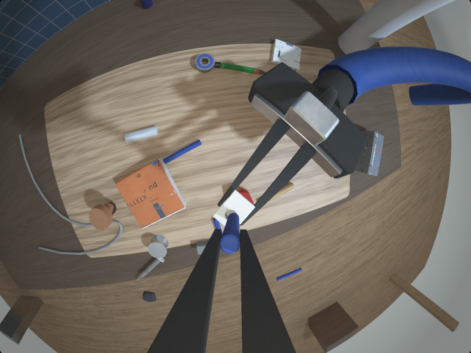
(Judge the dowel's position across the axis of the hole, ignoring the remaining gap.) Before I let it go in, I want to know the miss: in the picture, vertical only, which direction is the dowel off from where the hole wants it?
Down
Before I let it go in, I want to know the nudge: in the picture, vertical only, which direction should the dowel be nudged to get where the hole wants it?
Up
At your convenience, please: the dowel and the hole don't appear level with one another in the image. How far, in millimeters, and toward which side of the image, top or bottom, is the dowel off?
Toward the bottom, 1.6 mm
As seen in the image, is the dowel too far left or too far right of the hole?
Too far right
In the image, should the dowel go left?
Yes
